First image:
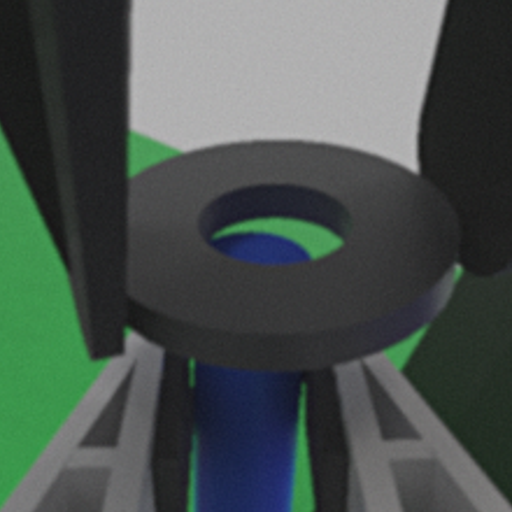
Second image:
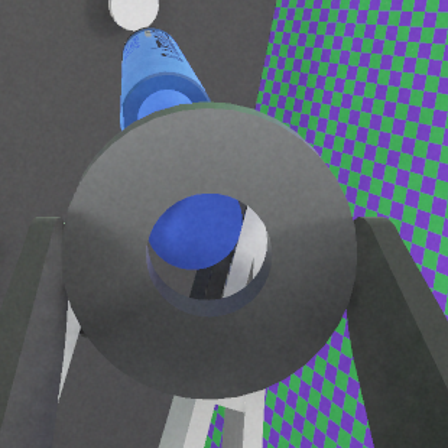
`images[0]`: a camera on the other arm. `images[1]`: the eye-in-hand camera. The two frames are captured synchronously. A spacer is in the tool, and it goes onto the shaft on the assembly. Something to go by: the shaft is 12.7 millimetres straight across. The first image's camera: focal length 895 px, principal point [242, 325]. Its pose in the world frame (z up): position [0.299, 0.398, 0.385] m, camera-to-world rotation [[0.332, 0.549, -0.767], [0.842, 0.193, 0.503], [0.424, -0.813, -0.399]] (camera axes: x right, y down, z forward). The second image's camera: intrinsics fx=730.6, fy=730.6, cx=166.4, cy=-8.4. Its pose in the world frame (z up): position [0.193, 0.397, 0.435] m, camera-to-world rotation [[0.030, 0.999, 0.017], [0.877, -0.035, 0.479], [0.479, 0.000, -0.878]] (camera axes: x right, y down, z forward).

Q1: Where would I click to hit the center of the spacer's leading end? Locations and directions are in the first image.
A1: [274, 258]

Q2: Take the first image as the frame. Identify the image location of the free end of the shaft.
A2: [253, 262]

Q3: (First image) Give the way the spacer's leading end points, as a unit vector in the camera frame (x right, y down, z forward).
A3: [0.02, 0.79, 0.61]

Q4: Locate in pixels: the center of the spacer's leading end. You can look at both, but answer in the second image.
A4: [207, 241]

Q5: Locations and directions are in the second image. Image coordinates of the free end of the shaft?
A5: [193, 221]

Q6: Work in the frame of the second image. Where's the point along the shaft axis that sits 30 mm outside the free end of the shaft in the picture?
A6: [224, 341]

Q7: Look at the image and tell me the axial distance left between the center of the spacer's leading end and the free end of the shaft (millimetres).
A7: 1.5 mm

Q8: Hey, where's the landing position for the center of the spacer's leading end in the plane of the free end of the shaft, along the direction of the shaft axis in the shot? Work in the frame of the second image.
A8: [205, 237]

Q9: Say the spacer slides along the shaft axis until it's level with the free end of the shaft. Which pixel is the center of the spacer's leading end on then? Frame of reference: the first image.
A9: [274, 270]

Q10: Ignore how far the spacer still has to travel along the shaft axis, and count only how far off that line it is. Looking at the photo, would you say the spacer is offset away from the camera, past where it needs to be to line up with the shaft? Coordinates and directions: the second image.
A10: Yes

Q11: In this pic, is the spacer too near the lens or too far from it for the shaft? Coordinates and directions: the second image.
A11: Too far

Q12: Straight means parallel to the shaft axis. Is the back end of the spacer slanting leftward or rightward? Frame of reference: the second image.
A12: It slants leftward.

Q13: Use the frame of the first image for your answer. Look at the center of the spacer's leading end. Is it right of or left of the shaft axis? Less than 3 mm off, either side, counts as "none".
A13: none

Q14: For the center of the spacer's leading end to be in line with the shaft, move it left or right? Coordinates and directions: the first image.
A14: Left
